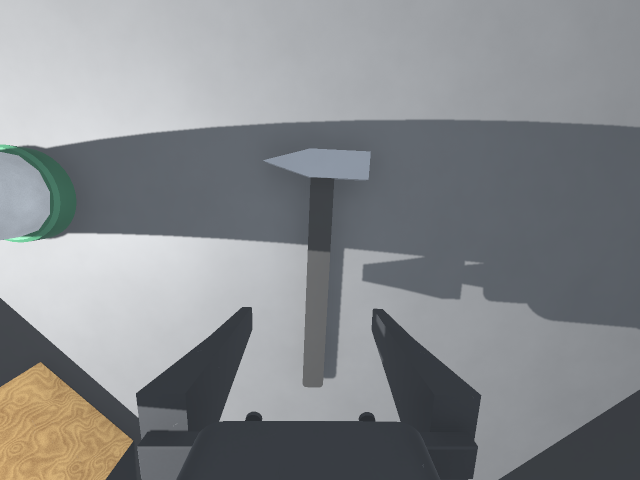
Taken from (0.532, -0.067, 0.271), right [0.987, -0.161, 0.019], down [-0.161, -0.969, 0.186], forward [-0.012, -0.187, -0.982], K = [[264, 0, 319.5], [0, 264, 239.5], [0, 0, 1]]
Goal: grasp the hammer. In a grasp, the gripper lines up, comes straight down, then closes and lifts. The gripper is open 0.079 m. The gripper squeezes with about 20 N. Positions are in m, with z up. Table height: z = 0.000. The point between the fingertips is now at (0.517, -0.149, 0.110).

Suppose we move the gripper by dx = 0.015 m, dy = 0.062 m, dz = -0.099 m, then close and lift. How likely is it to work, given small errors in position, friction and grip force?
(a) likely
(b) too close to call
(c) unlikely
a

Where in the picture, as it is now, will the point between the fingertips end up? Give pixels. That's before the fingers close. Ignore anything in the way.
(317, 210)

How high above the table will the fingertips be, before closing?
0.011 m

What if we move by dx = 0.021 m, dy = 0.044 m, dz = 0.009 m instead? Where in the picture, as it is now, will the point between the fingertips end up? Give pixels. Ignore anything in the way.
(335, 251)

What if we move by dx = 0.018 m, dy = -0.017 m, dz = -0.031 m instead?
(338, 316)

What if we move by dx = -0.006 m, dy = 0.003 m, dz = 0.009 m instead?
(301, 321)

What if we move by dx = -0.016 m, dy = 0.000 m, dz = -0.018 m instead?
(290, 309)

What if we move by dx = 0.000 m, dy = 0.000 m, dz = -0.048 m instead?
(313, 291)

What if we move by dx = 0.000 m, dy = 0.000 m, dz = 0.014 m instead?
(312, 329)

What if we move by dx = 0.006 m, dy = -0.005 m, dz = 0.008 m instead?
(323, 329)
